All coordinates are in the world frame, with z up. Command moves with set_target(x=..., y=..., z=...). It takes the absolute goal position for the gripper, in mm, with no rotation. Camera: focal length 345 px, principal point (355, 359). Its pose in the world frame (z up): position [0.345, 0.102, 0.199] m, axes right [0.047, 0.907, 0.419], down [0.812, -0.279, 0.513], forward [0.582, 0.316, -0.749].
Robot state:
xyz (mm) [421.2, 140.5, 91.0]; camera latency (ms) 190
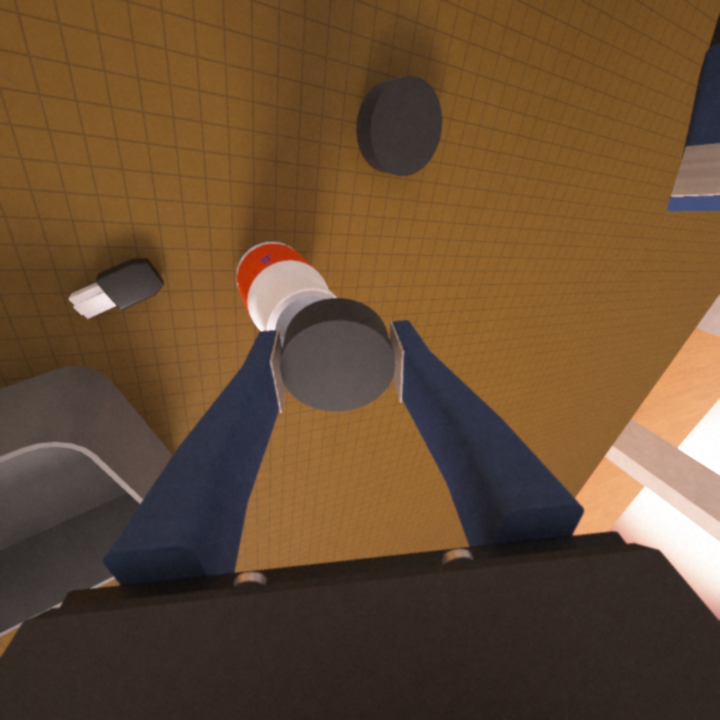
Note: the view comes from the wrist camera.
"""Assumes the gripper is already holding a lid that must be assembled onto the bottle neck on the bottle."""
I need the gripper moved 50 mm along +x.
set_target(x=471.2, y=140.5, z=91.0)
